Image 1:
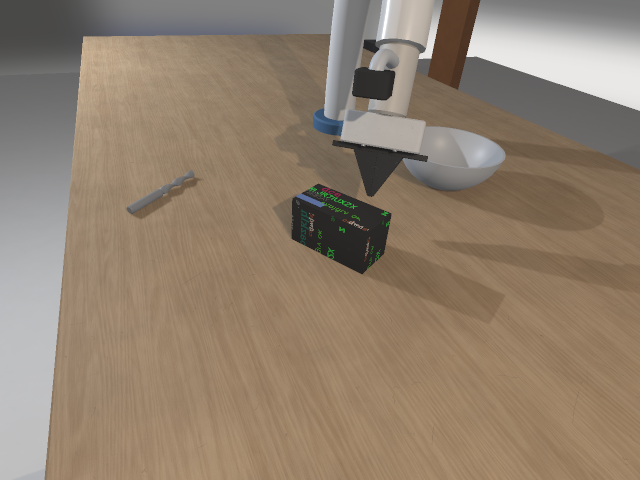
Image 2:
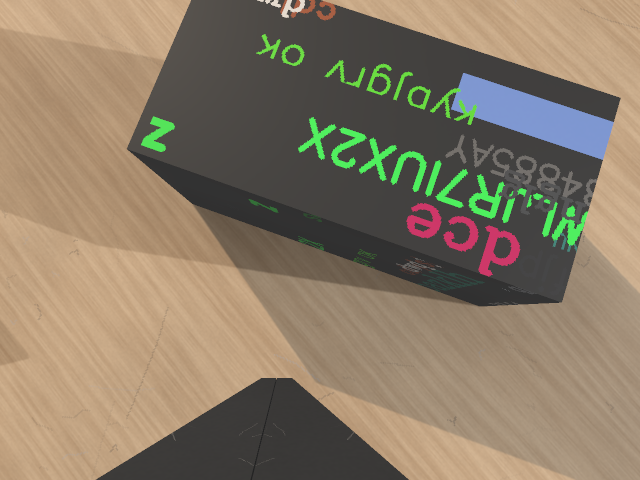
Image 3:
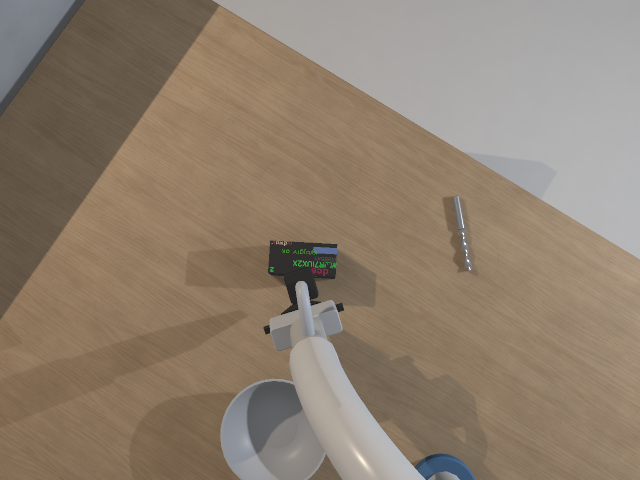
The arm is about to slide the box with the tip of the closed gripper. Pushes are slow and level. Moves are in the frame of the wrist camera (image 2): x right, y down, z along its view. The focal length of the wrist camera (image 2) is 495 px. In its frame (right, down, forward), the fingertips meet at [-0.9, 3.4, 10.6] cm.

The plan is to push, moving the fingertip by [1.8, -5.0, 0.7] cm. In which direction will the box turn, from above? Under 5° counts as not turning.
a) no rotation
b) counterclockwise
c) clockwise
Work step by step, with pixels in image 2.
The push goes from [277, 398] to [358, 169].
In image 2, it goes mostly up.
The center of mass is at [364, 161]. Projected to the push's height, it's at [368, 146].
The push's line passes through the center of mass.
Pushing up, through the center of mass, slides it with almost no turn.
Answer: a
